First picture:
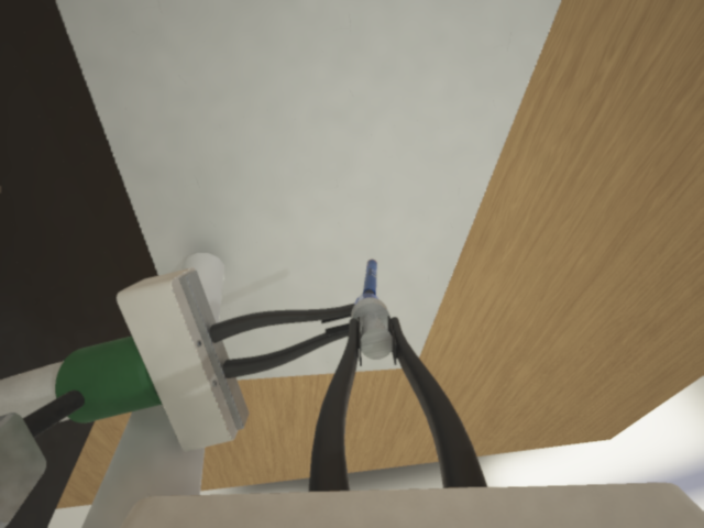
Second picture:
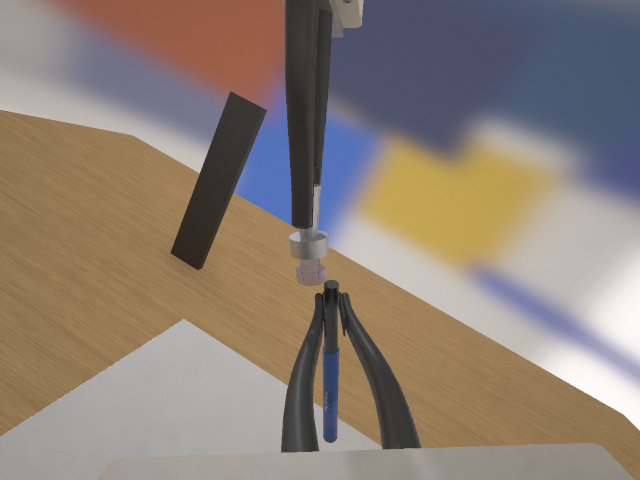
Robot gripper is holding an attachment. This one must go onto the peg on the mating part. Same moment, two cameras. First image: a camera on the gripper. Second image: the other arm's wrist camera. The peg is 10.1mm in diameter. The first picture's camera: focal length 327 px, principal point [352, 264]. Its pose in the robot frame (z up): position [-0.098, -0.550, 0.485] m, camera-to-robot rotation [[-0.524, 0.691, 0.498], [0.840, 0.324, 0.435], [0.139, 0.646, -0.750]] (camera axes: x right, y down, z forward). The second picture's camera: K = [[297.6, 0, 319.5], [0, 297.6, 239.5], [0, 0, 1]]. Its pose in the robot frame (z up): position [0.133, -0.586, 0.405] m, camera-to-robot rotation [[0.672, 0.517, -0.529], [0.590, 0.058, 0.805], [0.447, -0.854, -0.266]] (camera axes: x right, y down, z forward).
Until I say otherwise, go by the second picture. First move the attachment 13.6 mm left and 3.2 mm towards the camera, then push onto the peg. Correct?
No. That move goes the wrong way. Swing the attachment's back end 7.2° towards the camera, pivoting on its leading end. Shift the attachment 13.6 mm right and 3.2 mm towards the camera. Then push it straight on.
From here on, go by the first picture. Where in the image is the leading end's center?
[367, 305]
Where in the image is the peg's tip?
[366, 322]
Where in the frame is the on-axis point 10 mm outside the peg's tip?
[366, 328]
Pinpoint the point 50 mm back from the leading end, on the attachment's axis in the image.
[374, 334]
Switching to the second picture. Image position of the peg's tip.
[331, 284]
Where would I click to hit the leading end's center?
[311, 279]
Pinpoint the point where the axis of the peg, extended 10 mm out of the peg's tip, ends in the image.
[331, 271]
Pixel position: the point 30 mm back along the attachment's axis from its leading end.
[308, 237]
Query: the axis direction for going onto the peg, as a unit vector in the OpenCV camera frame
[0.01, 0.91, 0.42]
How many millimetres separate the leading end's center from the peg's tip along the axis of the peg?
1.3 mm
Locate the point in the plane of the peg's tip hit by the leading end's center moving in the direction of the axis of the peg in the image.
[311, 281]
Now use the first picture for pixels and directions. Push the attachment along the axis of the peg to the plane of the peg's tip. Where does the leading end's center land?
[367, 304]
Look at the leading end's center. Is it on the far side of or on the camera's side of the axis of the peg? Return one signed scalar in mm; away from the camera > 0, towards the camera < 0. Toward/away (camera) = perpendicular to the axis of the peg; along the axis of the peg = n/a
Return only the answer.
-13.9
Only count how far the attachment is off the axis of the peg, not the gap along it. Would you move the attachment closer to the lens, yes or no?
No
